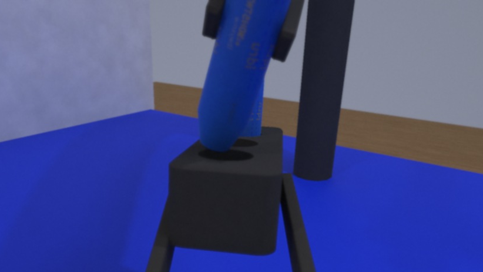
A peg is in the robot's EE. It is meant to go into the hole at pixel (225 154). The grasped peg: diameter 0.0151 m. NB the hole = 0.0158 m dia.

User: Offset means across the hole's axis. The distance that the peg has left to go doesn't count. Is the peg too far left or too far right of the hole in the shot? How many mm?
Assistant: Left, 3.2 mm
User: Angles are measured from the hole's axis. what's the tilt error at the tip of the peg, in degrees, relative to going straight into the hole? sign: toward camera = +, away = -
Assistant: -18°
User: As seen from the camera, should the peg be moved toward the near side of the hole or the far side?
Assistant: near
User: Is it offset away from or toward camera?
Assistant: Away
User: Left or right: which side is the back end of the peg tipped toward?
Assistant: Right
